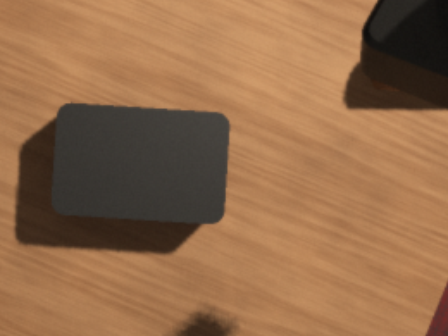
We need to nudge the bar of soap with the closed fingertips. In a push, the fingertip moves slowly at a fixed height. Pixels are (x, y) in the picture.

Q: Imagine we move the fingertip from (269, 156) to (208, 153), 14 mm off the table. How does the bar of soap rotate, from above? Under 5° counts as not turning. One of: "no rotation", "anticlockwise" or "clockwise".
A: no rotation
